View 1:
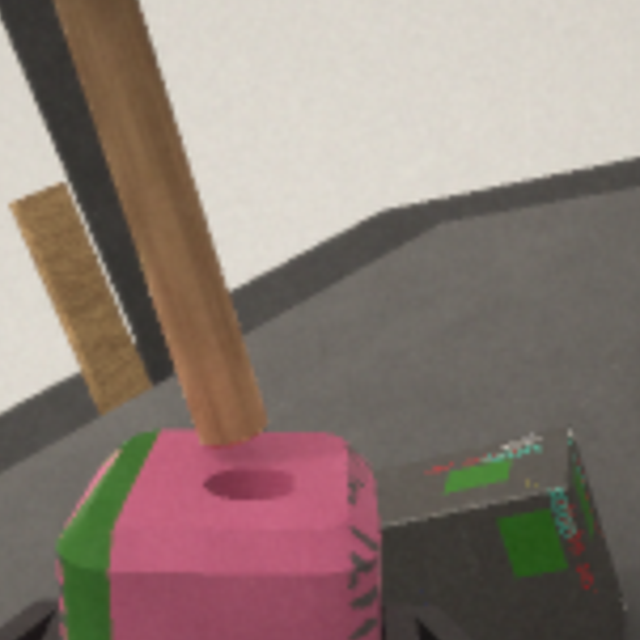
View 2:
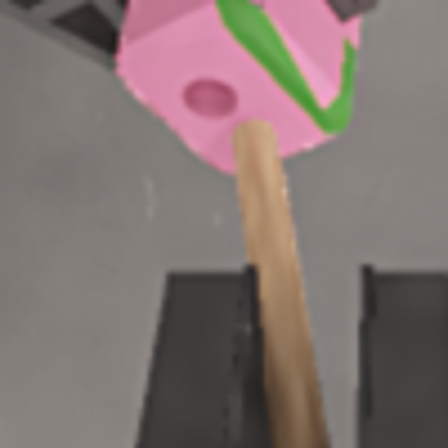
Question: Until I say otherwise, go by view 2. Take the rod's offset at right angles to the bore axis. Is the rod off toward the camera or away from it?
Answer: away

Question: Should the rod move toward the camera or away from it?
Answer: toward

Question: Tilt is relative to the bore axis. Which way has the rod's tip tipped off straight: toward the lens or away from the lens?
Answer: Away from the lens, by 13°.

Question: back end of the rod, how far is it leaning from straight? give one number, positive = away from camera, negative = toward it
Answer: -13°

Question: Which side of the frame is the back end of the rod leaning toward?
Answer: Right

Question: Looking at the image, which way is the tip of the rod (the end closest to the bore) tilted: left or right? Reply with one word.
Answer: left

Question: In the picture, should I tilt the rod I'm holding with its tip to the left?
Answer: No

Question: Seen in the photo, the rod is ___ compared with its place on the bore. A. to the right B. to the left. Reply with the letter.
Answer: A

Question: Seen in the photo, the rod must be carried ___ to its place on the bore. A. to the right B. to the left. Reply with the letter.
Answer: B
